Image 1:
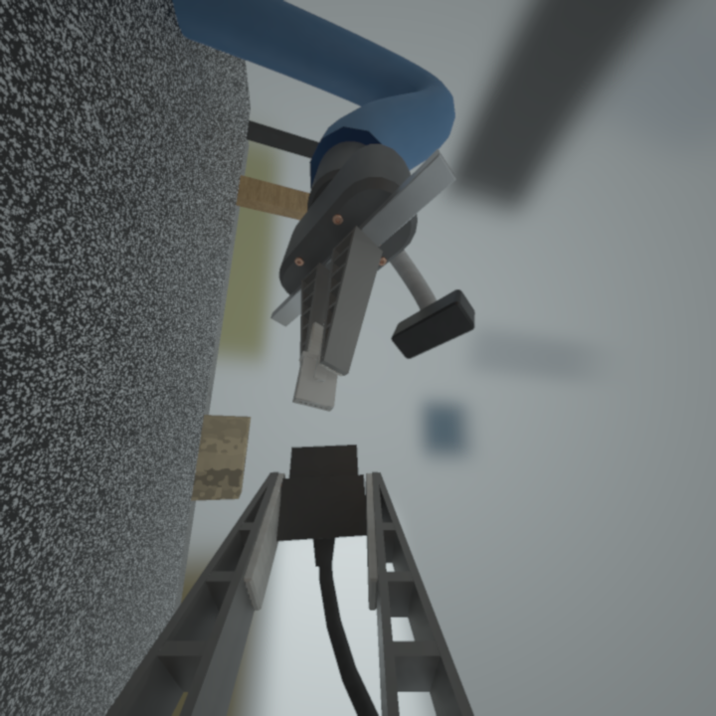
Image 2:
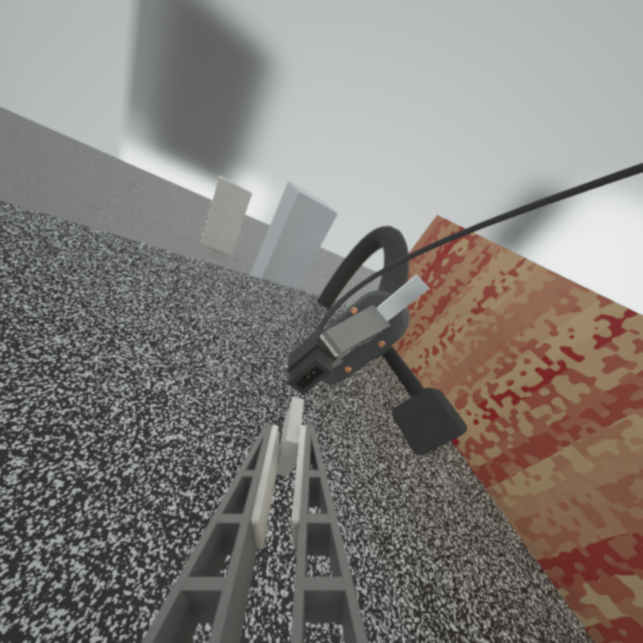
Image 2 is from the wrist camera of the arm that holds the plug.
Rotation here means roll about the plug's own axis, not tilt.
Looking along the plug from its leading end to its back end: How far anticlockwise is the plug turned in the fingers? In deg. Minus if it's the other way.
+17
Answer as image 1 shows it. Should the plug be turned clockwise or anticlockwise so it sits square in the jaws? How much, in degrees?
17 degrees clockwise
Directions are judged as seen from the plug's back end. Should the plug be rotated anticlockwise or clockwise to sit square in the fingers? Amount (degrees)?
17 degrees anticlockwise
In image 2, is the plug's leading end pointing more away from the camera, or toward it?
Away
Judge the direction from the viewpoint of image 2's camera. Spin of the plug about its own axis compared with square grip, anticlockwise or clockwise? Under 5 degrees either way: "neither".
Clockwise
